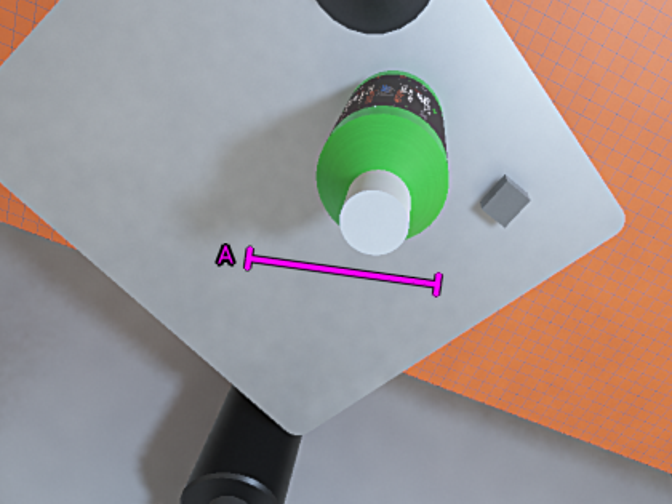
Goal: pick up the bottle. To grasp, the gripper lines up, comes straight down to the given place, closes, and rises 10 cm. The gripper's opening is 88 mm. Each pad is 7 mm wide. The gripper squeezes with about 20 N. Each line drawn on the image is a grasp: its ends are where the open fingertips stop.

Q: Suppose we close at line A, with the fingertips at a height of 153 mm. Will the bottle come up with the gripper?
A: No
